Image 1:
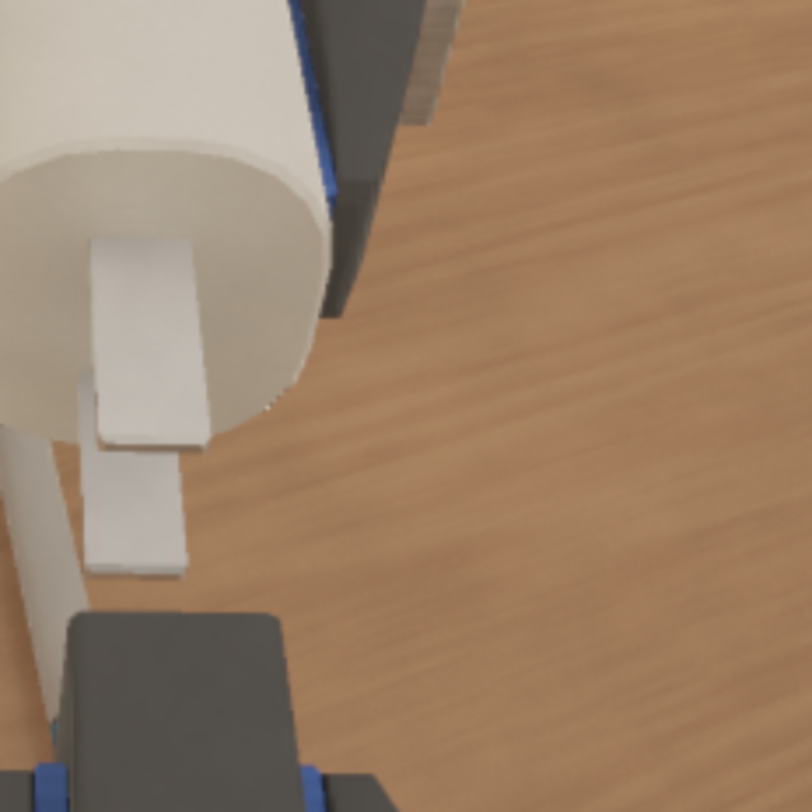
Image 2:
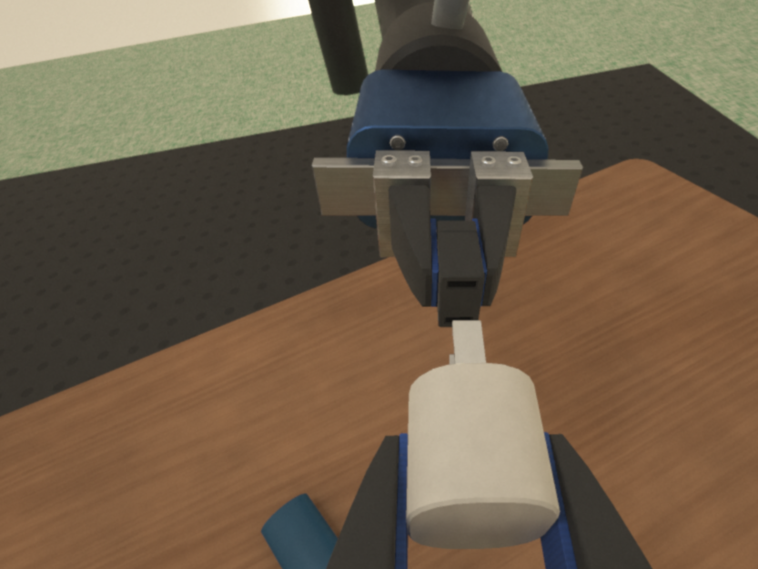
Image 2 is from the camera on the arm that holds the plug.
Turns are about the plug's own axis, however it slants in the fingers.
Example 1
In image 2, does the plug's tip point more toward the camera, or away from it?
away
